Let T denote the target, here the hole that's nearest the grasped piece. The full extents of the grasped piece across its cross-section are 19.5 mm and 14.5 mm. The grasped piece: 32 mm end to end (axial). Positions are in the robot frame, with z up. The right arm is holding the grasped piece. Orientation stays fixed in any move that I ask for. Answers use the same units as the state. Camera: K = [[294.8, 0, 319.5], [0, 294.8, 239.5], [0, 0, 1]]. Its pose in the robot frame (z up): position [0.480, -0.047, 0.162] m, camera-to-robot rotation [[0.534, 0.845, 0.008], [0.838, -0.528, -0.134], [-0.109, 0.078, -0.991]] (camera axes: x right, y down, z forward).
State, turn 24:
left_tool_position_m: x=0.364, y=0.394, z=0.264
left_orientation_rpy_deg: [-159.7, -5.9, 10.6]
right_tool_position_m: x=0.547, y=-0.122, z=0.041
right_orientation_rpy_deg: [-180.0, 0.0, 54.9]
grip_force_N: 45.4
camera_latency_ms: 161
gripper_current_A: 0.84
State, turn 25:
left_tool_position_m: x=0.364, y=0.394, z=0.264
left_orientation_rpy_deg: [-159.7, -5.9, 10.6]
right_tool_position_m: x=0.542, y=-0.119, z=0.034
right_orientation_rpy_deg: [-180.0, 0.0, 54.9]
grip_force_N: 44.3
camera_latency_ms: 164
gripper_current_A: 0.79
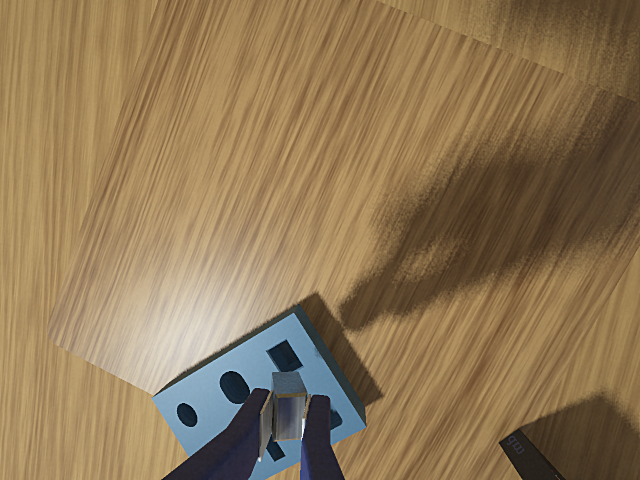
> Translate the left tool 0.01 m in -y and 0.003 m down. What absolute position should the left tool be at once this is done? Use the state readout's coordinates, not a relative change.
x=0.364, y=0.384, z=0.261
